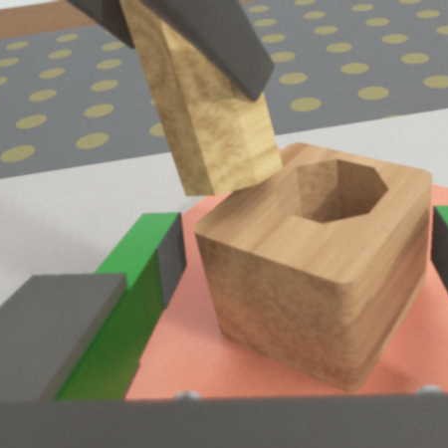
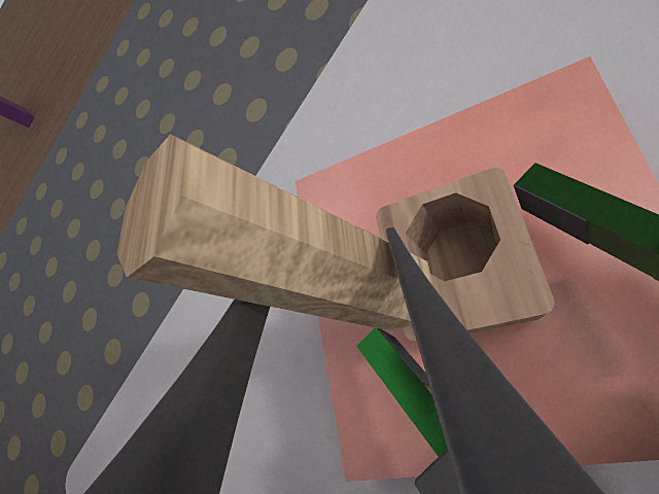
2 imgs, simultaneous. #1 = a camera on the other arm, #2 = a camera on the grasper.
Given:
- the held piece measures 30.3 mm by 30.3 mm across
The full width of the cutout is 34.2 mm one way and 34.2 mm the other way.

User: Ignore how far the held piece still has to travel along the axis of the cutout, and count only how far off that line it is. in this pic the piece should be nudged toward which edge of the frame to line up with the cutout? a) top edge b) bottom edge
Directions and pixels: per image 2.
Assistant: a

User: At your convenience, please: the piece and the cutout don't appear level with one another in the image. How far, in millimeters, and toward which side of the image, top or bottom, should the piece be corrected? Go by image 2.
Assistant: Toward the top, 21 mm

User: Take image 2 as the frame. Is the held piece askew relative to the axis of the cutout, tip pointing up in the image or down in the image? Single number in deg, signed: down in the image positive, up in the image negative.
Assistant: 5

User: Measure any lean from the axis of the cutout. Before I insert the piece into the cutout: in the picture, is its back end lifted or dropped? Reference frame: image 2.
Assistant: Lifted

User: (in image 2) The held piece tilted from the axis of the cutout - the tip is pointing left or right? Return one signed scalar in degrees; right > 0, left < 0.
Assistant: 17

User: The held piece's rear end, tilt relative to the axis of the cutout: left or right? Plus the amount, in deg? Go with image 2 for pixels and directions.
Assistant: Left, 17°
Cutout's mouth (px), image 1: [330, 188]
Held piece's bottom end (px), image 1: [233, 177]
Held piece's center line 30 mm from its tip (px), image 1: [204, 80]
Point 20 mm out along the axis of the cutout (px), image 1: [326, 132]
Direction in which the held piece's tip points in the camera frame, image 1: [0.24, 0.90, 0.36]
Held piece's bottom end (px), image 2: [397, 289]
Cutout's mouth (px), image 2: [450, 236]
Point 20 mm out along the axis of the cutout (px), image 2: [442, 222]
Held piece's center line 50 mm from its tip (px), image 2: [305, 257]
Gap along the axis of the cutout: 8 mm
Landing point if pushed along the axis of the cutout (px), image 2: [402, 291]
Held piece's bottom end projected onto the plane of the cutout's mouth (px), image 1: [237, 197]
